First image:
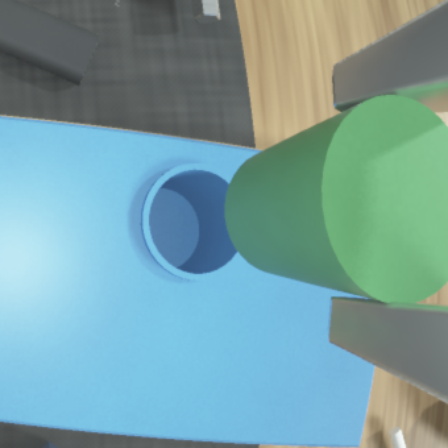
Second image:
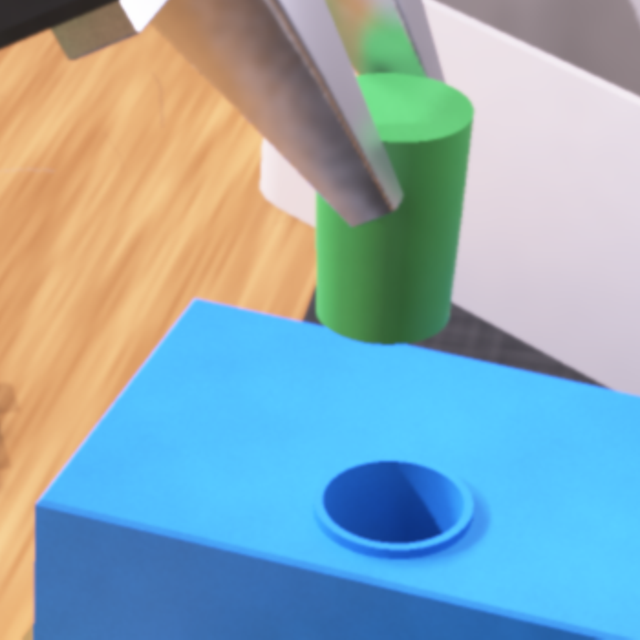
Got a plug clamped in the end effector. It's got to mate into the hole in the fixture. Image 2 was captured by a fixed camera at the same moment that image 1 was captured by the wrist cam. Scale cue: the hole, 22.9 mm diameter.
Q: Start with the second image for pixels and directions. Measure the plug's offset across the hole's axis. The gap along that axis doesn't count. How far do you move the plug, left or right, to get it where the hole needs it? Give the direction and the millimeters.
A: 3.9 mm right
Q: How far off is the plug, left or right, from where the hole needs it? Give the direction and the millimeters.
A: 3.9 mm left
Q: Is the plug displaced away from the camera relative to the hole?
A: Yes
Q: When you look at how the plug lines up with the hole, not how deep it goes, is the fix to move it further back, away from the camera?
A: No
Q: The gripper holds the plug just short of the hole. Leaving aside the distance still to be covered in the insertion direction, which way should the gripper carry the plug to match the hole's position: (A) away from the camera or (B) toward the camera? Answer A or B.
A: B
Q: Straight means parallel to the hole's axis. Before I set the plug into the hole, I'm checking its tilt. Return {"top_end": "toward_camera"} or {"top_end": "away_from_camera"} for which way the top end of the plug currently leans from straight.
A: {"top_end": "away_from_camera"}
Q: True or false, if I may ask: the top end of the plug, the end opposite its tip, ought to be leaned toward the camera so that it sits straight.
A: True
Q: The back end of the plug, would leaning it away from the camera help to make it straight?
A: No
